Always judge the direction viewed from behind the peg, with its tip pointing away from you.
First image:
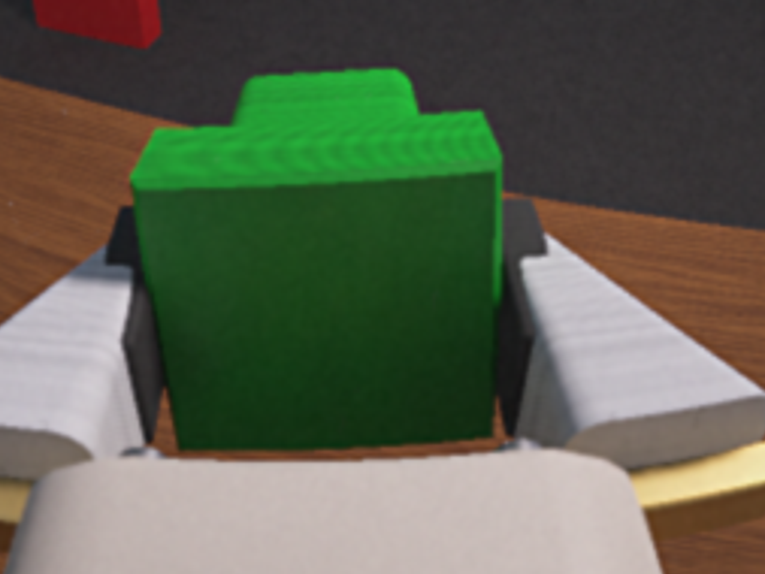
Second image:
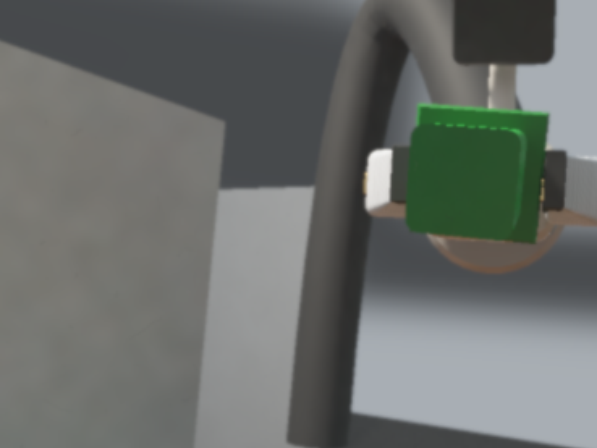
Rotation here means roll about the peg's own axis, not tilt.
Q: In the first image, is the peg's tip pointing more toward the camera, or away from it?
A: away
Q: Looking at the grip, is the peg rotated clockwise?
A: no
